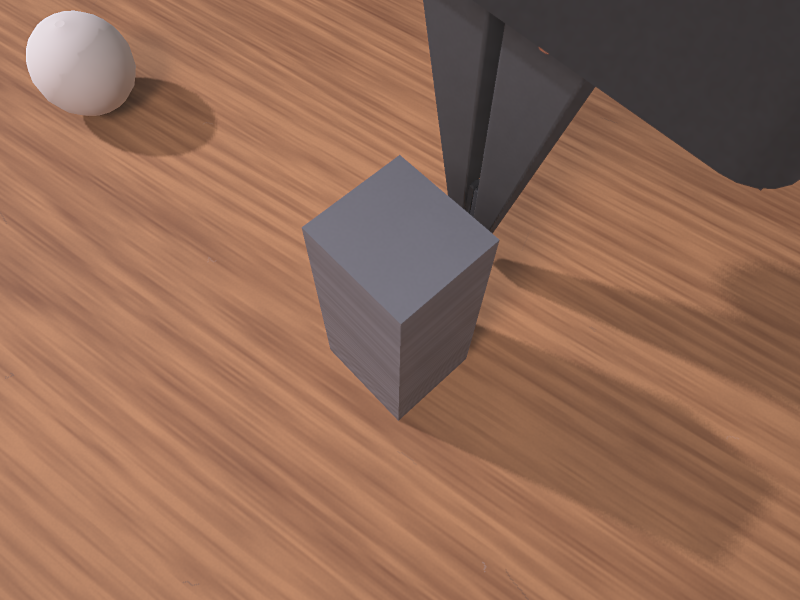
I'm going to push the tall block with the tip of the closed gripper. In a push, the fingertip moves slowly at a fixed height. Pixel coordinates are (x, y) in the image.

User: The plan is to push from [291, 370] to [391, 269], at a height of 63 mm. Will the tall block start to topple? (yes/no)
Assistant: yes
